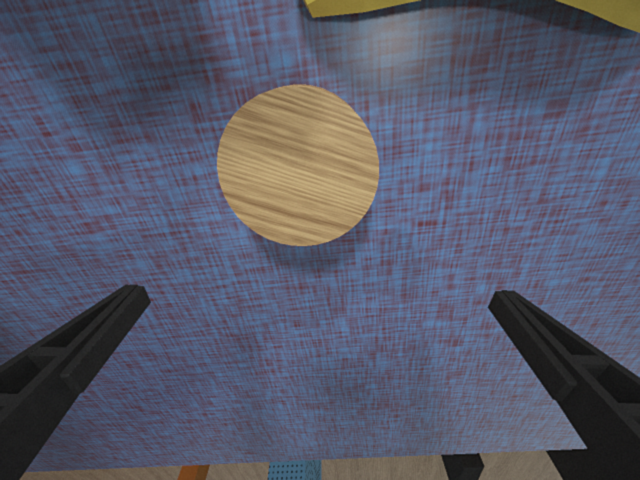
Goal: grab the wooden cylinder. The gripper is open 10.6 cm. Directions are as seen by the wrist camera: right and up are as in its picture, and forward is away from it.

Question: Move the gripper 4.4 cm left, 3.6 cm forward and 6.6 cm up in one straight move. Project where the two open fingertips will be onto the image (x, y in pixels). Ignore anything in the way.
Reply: (100, 127) and (339, 131)

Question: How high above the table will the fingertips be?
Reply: 0.4 cm

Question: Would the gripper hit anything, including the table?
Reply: Yes.

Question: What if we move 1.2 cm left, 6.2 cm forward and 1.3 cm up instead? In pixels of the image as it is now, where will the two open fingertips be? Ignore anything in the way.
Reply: (199, 246) and (395, 249)

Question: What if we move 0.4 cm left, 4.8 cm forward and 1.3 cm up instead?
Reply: (202, 246) and (419, 249)

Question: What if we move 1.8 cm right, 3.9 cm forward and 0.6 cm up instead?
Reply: (242, 262) and (476, 265)

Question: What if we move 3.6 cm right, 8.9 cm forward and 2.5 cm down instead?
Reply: (293, 305) and (459, 307)

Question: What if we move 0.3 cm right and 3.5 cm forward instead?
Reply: (206, 277) and (446, 281)

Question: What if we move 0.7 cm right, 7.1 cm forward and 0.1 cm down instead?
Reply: (238, 271) and (424, 273)
